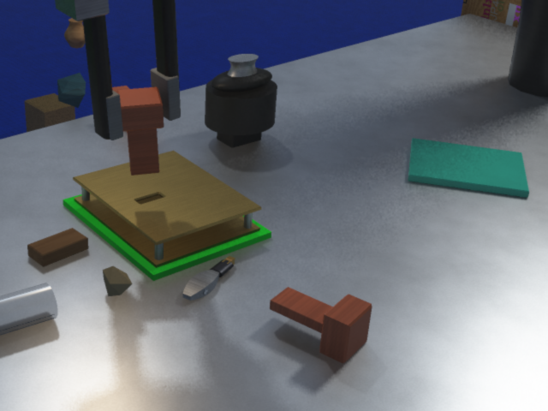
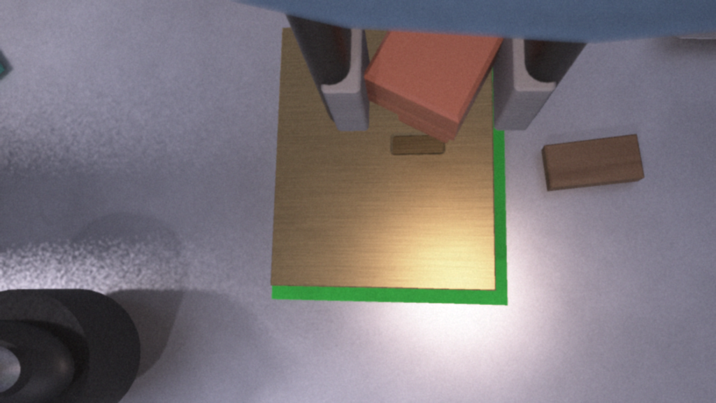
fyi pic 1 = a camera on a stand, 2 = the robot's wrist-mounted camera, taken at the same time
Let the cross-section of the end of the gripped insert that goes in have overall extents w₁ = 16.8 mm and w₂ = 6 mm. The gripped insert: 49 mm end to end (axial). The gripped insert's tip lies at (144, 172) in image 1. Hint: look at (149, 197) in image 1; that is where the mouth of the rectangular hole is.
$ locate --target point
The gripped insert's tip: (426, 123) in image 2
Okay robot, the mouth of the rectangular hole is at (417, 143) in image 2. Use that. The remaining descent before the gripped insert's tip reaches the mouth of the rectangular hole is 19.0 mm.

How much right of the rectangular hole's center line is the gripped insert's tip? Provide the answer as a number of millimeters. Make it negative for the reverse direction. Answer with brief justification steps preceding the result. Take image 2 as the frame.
Leading end at (426, 123), rectangular hole at (417, 143)
Gap along the axis ≈ 19.0 mm
Pushed straight in, it lands at (429, 140)
Its miss has a component of 12.4 px right
Scale that way ≈ 2.96 px/mm
Offset = 12.4 / 2.96 = 4.2 mm
Answer: 4.2

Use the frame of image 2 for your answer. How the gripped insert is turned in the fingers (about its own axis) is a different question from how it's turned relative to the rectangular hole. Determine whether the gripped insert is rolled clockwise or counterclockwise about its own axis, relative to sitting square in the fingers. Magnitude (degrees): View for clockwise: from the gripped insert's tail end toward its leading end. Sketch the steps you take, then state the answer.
Across its leading end, its midline runs from (403, 112) to (450, 135)
Square in the fingers, that would run from (400, 124) to (452, 123)
So it's rolled about 27° clockwise
Answer: 27° clockwise

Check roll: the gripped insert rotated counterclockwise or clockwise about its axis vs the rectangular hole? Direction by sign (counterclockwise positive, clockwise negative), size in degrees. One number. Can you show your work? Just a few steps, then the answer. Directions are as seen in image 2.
Across its leading end, its midline runs from (403, 112) to (450, 135)
Matched to the rectangular hole, that would run from (400, 124) to (452, 123)
So it's rolled about 27° clockwise
Answer: -27

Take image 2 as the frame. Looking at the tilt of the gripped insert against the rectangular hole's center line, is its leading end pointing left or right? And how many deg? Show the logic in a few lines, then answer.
Leading end at (426, 123)
30 mm back along its center line: (430, 86)
If it were straight, that would be at (420, 89)
The difference has a component of 11.1 px right
At about 4.02 px/mm, that's 11.1 / 4.02 = 2.8 mm
Its tail end leans asin(2.8 / 30) = 5° that way, so its leading end points left
Answer: 5° left
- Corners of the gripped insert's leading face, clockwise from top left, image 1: (131, 171), (157, 168), (158, 172), (131, 175)
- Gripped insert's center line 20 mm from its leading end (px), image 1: (142, 142)
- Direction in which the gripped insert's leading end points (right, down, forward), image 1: [-0.02, 0.84, 0.54]
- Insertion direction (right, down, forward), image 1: [-0.07, 0.88, 0.48]
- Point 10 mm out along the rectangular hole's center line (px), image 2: (415, 135)
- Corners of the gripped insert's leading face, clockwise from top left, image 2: (407, 105), (453, 127), (446, 142), (399, 119)
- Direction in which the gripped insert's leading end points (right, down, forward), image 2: [0.09, 0.18, 0.98]
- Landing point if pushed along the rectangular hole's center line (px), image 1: (145, 200)
